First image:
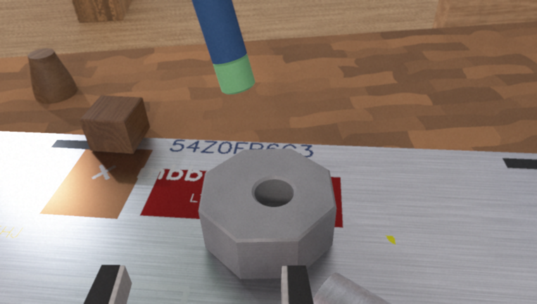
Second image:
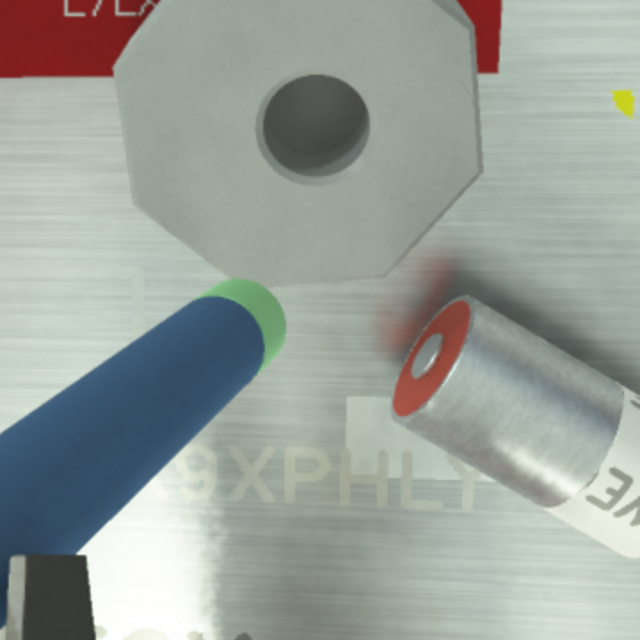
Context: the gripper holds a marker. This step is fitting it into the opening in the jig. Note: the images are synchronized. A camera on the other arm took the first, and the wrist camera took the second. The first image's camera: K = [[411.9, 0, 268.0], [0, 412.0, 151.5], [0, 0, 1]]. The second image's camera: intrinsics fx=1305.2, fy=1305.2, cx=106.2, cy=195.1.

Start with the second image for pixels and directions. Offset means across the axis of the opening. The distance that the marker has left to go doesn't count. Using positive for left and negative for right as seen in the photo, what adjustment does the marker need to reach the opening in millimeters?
-12 mm
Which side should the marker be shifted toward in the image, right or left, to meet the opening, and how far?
Right, 12 mm
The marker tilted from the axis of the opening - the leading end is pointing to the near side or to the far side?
far side
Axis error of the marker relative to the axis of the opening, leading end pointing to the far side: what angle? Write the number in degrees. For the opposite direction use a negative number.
9
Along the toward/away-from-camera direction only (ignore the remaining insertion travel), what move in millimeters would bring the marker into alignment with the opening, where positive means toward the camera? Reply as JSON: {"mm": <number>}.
{"mm": 13}
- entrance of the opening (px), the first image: (274, 190)
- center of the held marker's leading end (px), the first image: (239, 88)
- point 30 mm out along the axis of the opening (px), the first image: (272, 147)
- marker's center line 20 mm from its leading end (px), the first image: (224, 41)
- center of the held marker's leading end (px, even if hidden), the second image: (242, 322)
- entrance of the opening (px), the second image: (316, 128)
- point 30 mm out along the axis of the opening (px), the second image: (318, 170)
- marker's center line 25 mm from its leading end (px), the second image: (191, 365)
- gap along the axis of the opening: 71 mm
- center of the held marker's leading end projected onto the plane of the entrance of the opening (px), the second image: (256, 187)
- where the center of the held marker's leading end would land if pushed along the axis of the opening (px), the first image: (248, 206)
